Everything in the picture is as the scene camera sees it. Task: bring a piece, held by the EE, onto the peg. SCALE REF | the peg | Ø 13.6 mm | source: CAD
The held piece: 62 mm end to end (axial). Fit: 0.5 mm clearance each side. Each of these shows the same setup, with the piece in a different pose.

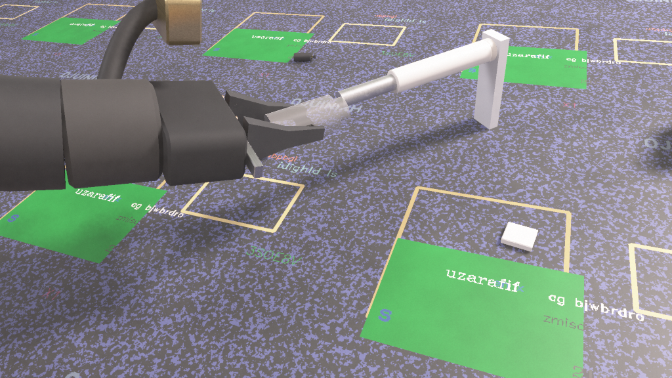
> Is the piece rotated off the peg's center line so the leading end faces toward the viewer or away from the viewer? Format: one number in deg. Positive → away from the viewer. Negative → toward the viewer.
-1
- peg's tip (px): (339, 99)
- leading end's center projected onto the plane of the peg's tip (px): (345, 109)
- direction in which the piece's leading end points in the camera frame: [0.91, -0.34, 0.25]

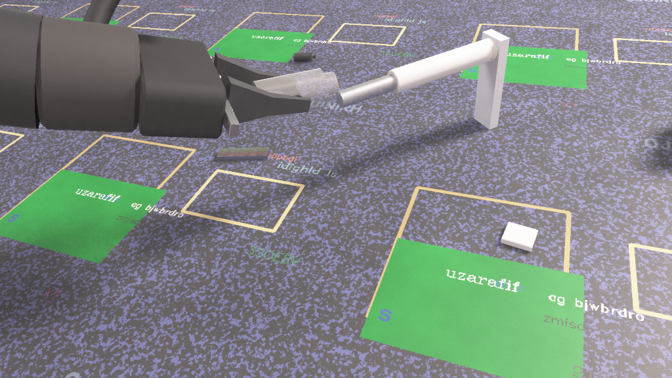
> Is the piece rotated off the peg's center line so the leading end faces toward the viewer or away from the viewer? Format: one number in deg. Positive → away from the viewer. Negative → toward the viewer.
-1
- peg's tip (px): (339, 99)
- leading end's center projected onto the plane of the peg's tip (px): (338, 84)
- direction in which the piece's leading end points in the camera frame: [0.93, -0.25, 0.27]

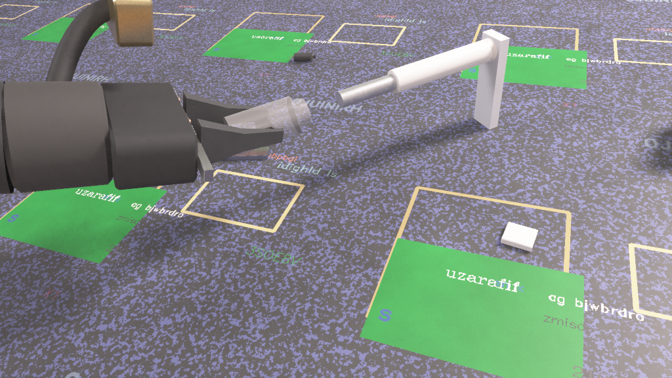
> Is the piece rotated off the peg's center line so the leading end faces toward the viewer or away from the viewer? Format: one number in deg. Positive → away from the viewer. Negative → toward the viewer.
0
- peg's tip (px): (339, 99)
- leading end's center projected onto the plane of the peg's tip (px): (339, 99)
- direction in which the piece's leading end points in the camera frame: [0.90, -0.35, 0.27]

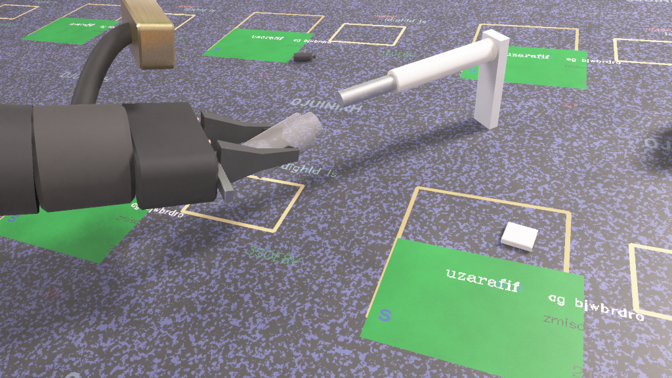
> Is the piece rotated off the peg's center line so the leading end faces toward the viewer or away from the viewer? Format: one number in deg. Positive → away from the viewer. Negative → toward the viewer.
4
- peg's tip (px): (339, 99)
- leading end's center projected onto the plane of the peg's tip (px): (340, 114)
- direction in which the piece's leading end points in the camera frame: [0.79, -0.53, 0.30]

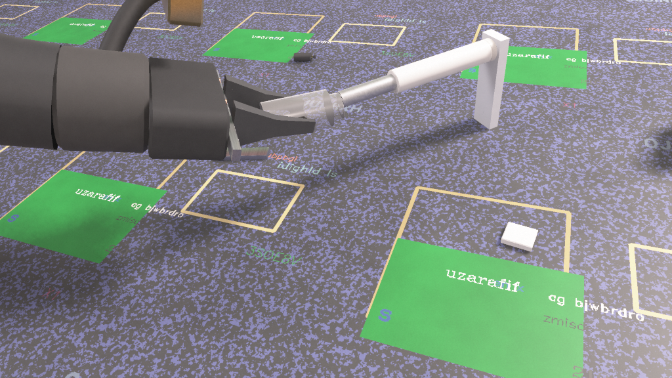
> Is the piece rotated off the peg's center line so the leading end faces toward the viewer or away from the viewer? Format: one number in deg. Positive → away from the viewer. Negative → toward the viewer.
-5
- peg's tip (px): (339, 99)
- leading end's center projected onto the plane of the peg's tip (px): (342, 105)
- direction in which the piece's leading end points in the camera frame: [0.95, -0.24, 0.20]

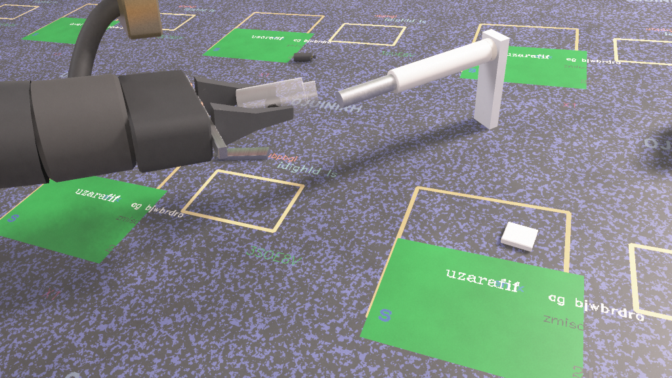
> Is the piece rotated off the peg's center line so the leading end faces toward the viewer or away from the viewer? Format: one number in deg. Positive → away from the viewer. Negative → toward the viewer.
-17
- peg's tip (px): (339, 99)
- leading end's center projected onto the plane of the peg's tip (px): (333, 88)
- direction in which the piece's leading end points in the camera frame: [0.98, -0.18, 0.00]

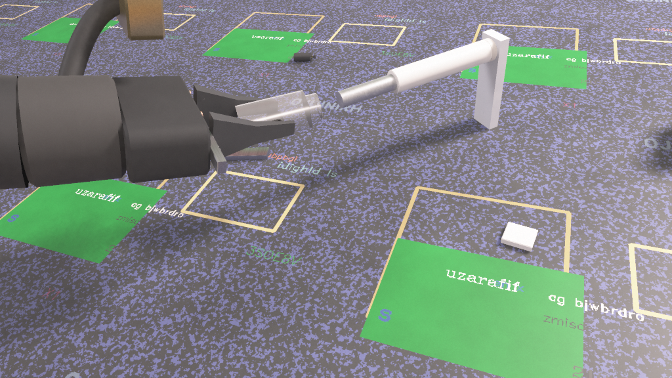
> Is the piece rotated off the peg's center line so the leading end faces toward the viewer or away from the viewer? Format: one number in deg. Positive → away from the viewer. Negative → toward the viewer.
-8
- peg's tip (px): (339, 99)
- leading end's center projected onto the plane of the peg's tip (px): (342, 98)
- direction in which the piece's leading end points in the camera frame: [0.95, -0.26, 0.15]

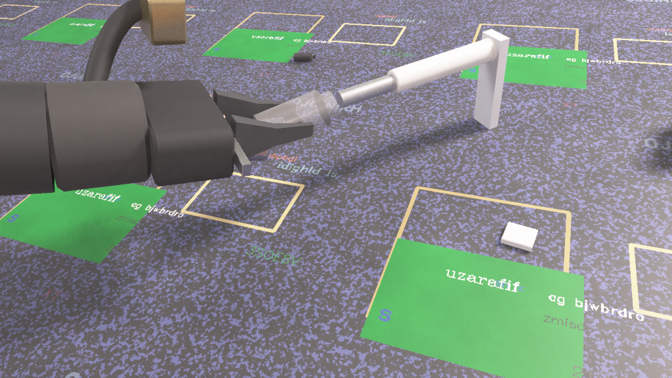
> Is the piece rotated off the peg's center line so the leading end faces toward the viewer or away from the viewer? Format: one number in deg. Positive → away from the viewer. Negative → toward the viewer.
-4
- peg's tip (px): (339, 99)
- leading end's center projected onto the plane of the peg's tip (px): (342, 100)
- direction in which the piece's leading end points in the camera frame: [0.89, -0.41, 0.20]
